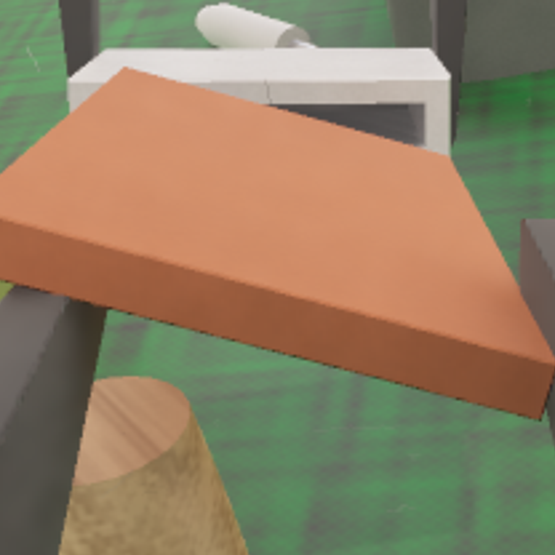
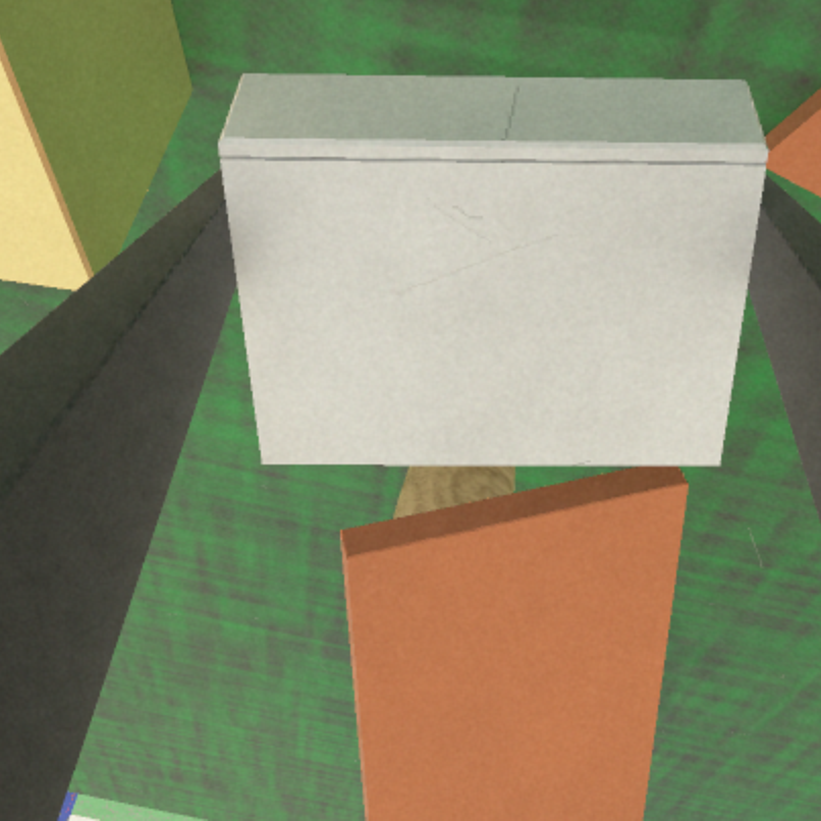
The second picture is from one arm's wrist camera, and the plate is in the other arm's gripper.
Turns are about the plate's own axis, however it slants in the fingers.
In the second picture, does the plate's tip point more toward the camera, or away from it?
Toward
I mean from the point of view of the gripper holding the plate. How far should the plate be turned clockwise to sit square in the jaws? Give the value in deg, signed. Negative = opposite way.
-16.1
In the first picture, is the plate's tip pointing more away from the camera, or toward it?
Away
